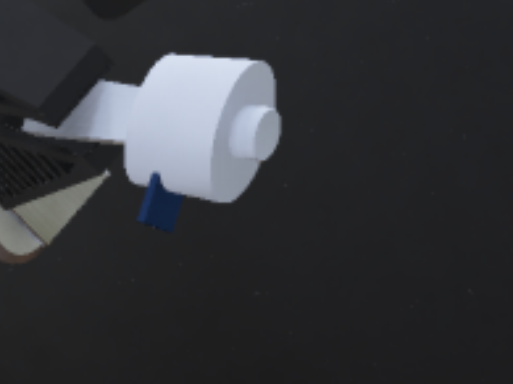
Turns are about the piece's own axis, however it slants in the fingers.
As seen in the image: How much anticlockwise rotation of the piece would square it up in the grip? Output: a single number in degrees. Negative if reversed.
-23.1
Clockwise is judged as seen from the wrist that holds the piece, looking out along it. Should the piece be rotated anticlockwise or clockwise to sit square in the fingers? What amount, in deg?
Anticlockwise, 23.1°
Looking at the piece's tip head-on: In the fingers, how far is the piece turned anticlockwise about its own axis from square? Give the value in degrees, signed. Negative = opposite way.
+23.1
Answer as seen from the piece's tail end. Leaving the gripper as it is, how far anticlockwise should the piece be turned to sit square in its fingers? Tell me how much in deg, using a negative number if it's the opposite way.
+23.1
